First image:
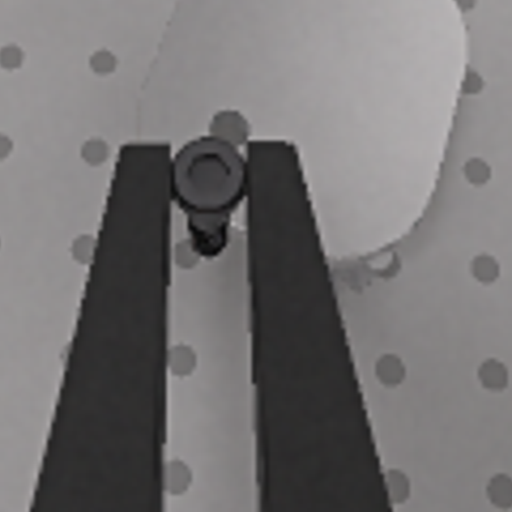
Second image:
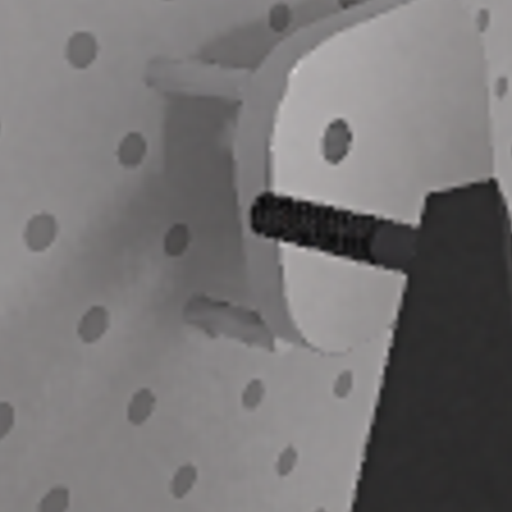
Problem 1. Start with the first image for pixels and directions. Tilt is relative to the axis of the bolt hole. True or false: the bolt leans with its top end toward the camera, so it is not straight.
True
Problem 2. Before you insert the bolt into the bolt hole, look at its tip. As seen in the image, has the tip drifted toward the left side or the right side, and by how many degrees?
The right side, 2.1 degrees
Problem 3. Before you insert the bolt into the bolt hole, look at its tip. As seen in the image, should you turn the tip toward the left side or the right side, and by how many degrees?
The left side, 2.1 degrees
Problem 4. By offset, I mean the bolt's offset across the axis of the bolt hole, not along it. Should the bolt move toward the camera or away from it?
away
